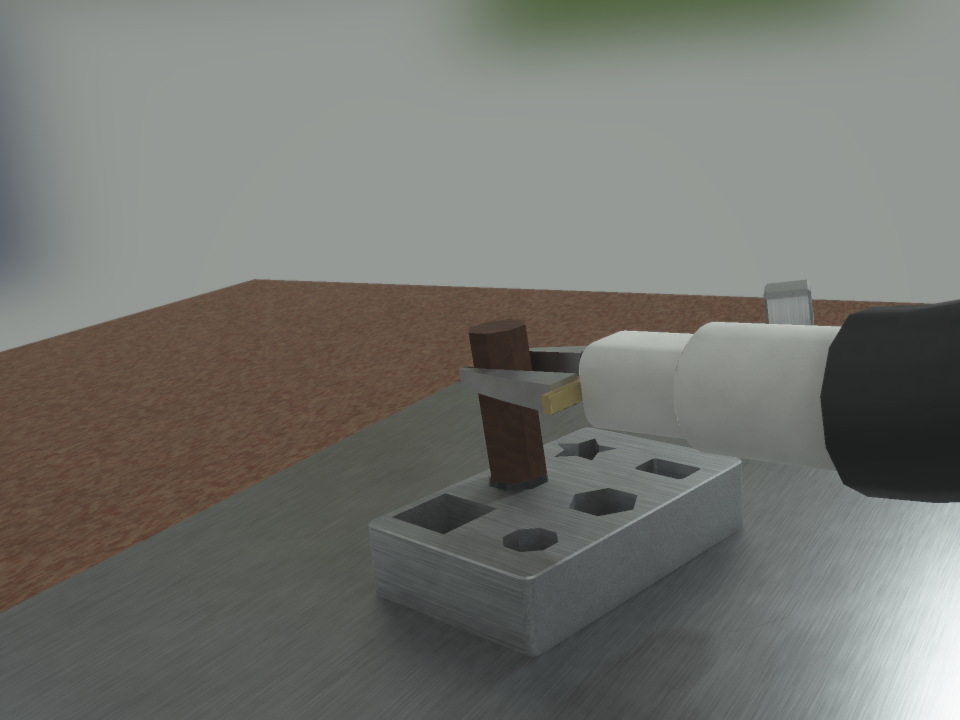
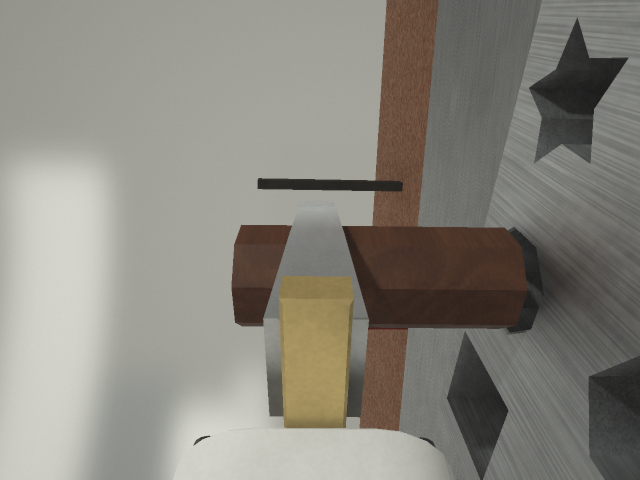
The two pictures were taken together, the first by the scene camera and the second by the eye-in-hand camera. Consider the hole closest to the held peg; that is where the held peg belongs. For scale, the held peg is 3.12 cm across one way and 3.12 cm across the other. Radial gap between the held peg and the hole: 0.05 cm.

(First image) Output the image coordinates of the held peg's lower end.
(518, 473)
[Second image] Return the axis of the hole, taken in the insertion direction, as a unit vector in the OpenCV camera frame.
[1.00, 0.01, 0.08]
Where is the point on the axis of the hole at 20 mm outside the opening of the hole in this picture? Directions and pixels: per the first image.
(515, 445)
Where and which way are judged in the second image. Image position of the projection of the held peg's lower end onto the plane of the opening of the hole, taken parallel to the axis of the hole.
(511, 278)
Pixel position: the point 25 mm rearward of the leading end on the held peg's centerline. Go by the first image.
(512, 431)
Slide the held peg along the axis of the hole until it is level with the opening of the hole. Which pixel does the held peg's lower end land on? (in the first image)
(519, 478)
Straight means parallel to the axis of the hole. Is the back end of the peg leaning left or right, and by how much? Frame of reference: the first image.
Left, 4°
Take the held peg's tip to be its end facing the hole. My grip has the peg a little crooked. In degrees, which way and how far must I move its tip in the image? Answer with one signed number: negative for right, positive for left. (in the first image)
4°
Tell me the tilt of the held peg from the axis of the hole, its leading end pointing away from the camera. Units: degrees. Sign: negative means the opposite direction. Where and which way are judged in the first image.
-1
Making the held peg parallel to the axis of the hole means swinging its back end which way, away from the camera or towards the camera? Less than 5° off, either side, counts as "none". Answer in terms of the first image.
none
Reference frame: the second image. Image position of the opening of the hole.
(510, 281)
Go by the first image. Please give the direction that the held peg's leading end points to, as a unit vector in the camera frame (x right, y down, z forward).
[0.15, 0.96, 0.23]
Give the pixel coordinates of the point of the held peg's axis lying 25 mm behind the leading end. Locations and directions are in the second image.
(426, 278)
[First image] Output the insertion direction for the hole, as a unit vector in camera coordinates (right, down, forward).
[0.08, 0.96, 0.25]
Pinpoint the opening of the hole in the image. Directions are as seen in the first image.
(518, 479)
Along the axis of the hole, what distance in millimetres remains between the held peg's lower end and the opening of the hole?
3.2 mm
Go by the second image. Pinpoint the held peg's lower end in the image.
(502, 278)
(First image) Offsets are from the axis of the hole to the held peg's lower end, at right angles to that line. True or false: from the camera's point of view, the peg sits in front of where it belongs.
False
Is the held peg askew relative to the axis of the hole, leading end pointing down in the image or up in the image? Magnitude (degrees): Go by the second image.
1° down
